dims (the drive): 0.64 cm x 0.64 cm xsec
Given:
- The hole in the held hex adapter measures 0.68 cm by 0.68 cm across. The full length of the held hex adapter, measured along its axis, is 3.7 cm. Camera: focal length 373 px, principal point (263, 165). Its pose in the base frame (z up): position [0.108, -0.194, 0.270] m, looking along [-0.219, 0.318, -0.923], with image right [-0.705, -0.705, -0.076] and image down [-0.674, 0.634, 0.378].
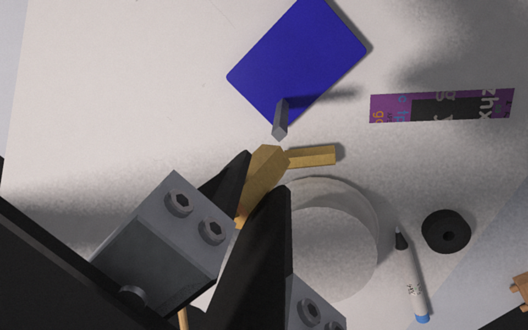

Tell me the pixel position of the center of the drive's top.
(279, 134)
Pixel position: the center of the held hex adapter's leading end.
(272, 159)
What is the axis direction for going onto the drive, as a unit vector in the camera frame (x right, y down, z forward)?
[0.08, -0.38, 0.92]
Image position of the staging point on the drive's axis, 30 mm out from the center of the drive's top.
(276, 154)
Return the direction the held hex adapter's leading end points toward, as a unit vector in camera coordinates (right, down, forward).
[0.42, -0.46, 0.78]
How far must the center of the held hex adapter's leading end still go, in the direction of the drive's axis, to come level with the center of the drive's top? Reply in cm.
4.73 cm
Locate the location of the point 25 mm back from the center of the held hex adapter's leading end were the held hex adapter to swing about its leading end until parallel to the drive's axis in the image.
(269, 186)
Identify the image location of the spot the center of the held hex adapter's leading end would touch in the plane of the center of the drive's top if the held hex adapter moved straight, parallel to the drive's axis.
(277, 126)
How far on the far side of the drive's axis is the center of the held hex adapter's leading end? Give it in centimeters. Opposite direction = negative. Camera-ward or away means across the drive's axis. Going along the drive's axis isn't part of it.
-0.39
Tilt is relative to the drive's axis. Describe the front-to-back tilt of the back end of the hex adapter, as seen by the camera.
Leaning away from the camera
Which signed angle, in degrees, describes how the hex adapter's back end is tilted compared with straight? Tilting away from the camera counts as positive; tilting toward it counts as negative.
+10.6°
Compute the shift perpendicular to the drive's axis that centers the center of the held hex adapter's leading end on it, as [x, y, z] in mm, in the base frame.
[-3.5, 2.2, 0.0]
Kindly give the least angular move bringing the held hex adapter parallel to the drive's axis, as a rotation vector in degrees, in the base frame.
[20, -9, 0]
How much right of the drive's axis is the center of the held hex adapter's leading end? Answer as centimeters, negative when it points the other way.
-0.14
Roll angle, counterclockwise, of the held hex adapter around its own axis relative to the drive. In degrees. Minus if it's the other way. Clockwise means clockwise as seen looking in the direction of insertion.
-10.4
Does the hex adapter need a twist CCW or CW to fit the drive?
It needs a 10.4° twist CCW.
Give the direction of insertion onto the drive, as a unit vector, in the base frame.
[0.00, 0.00, -1.00]
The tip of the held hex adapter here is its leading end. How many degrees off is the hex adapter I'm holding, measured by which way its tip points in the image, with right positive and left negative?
19.8°
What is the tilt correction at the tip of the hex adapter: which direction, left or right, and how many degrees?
Left, 19.8°
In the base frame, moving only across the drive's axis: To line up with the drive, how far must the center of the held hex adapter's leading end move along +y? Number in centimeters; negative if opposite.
+0.22
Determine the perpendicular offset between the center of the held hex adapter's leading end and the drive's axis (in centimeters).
0.41 cm
